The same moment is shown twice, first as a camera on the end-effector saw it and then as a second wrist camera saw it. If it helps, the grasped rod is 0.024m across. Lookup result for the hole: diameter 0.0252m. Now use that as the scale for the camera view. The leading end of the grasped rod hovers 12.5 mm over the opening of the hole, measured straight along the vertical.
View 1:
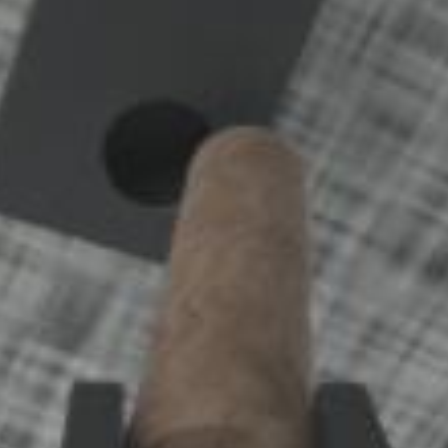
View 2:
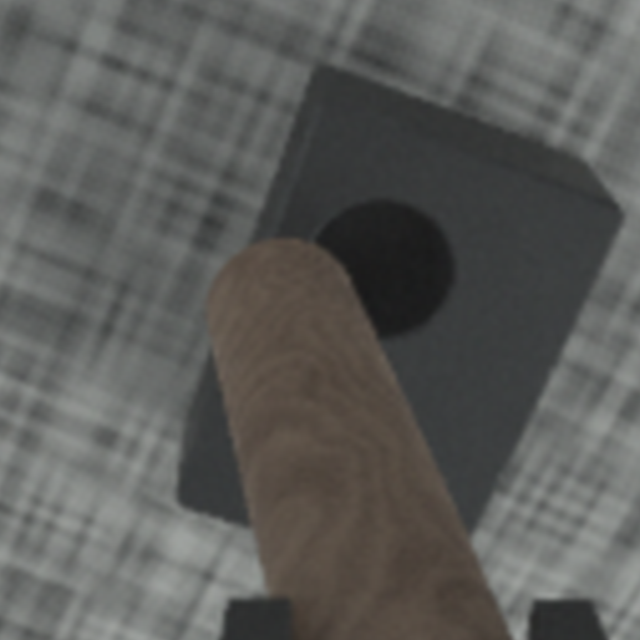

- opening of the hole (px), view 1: (161, 156)
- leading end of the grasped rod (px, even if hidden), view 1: (247, 177)
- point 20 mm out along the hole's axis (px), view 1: (164, 195)
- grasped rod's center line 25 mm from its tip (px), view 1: (242, 227)
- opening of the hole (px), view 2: (379, 272)
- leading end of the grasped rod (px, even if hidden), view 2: (278, 302)
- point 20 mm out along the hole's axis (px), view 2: (388, 317)
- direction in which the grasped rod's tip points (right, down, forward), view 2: [-0.08, -0.52, 0.85]
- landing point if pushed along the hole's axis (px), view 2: (278, 275)
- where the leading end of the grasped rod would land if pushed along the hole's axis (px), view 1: (241, 154)
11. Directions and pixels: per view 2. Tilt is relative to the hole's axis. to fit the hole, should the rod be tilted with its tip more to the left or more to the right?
right
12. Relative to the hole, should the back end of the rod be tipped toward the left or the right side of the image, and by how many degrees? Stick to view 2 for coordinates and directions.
Toward the left side, 8 degrees
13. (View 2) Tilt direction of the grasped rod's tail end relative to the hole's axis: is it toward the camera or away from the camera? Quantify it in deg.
3° away
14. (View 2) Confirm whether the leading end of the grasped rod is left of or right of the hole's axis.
left
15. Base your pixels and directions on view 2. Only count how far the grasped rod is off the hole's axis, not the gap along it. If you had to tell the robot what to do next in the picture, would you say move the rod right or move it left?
I'd say move it right.
